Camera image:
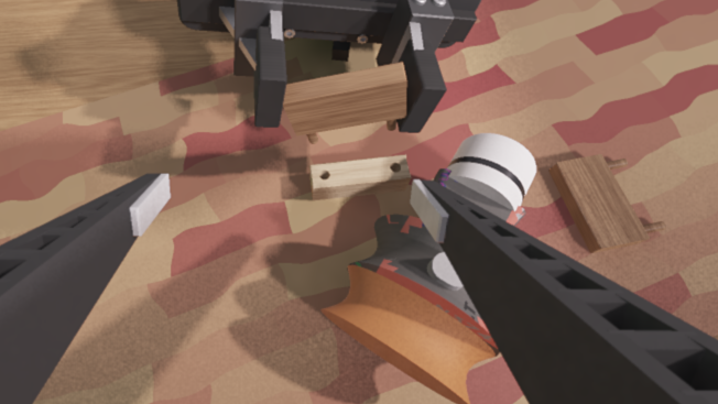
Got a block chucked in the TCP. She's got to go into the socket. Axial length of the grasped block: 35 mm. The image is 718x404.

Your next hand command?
Tilt the block's back end 10.3 degrees right and 3.5 degrees away from the camera, pivoting on its lower end. Turn it 2.4 degrees counterclockwise, as seen from its back end. Shift the block 6.4 mm right and 5.6 mm toward the camera. Then push it straight in.
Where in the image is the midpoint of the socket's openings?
(360, 171)
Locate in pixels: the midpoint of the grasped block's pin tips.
(352, 134)
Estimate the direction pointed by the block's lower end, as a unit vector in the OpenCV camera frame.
[0.21, 0.40, 0.89]
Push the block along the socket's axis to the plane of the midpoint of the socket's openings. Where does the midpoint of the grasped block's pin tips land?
(348, 158)
